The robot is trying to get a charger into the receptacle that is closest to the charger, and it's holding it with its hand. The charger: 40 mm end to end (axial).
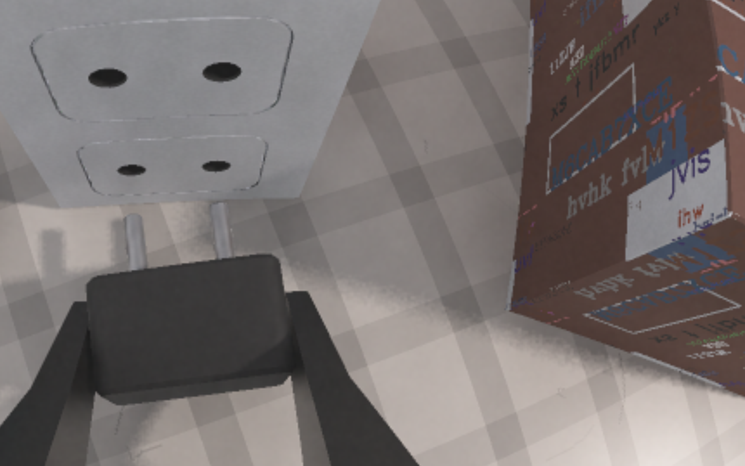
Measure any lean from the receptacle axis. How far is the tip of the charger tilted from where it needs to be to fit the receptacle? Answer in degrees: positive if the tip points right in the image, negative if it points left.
-5°
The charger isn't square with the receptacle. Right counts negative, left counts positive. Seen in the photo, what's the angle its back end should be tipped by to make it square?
5°
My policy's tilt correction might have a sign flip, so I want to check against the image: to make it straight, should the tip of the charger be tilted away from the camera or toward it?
The tip should be tilted toward the camera.
